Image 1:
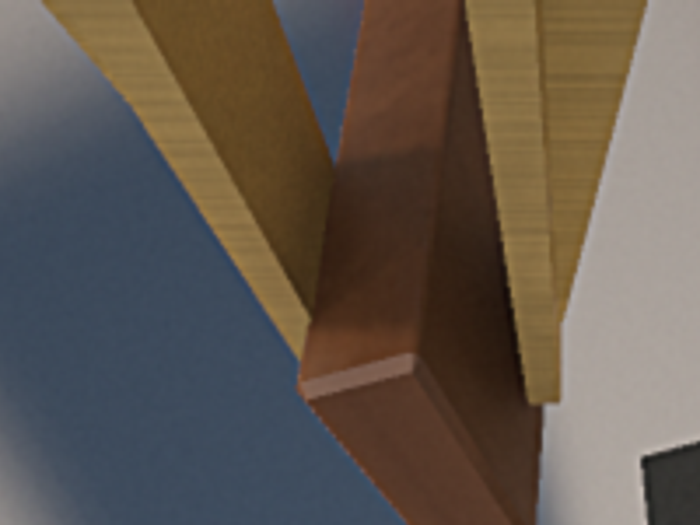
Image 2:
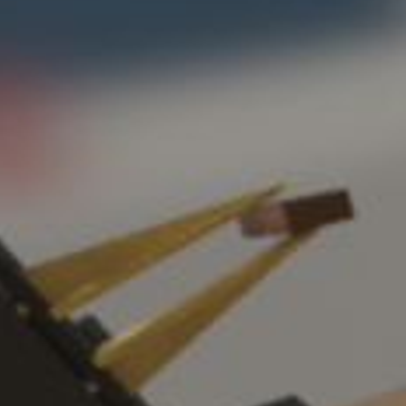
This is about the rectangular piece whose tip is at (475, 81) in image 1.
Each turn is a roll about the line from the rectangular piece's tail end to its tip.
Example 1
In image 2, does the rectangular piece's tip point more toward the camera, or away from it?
toward
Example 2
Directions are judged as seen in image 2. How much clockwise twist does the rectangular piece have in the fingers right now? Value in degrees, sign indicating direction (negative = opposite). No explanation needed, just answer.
19
